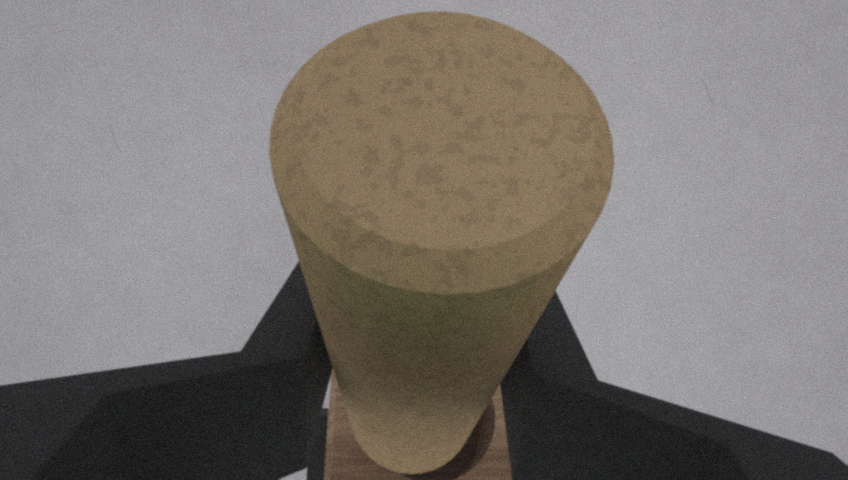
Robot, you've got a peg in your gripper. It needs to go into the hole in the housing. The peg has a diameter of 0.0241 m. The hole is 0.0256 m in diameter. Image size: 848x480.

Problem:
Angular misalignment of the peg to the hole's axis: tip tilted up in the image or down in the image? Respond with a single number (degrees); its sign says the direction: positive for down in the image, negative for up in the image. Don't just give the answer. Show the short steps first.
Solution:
Tip at (411, 410)
50 mm back along its center line: (421, 322)
If it were straight, that would be at (429, 348)
The difference has a component of 26.1 px up in the image
At about 7.88 px/mm, that's 26.1 / 7.88 = 3.3 mm
Its back end leans asin(3.3 / 50) = 4° that way, so its tip points down in the image
=> 4

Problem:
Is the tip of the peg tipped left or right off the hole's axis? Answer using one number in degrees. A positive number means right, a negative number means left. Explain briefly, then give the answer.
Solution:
Tip at (411, 410)
50 mm back along its center line: (421, 322)
If it were straight, that would be at (429, 348)
The difference has a component of 7.9 px left
At about 8.04 px/mm, that's 7.9 / 8.04 = 1.0 mm
Its back end leans asin(1.0 / 50) = 1° that way, so its tip points right
=> 1
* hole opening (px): (432, 415)
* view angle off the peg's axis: 12 deg
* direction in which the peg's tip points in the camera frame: [-0.04, 0.47, 0.88]
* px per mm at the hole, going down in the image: 5.1

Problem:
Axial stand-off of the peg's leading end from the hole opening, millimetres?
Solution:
Can't tell exactly from nearly end-on: about 0 to 9 mm. A side view would settle it.
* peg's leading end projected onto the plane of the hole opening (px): (410, 412)
